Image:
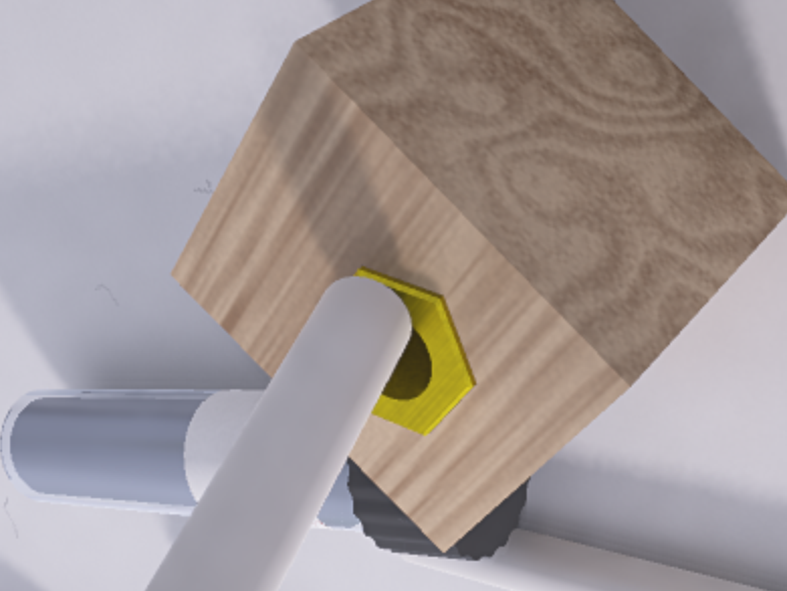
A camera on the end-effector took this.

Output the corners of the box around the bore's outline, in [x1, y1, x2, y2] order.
[351, 312, 432, 400]
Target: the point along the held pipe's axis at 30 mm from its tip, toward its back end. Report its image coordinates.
(243, 536)
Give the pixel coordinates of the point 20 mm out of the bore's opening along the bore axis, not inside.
(273, 457)
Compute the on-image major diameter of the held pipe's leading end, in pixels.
97 px
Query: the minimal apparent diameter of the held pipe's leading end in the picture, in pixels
73 px
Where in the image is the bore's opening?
(390, 357)
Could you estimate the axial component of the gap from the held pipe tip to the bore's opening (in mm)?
2.4 mm
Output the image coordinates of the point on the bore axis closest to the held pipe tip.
(377, 368)
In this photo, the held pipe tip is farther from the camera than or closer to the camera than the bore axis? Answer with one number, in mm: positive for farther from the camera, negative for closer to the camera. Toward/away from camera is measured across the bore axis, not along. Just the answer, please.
-2.7
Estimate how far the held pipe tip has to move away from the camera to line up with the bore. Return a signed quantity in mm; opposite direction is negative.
2.7
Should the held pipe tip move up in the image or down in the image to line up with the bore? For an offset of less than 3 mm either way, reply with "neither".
down
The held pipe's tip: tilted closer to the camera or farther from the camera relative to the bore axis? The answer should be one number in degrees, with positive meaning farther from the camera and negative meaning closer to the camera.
3
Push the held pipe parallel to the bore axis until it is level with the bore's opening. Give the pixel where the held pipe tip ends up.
(378, 307)
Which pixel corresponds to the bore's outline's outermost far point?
(363, 378)
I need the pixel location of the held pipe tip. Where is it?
(365, 318)
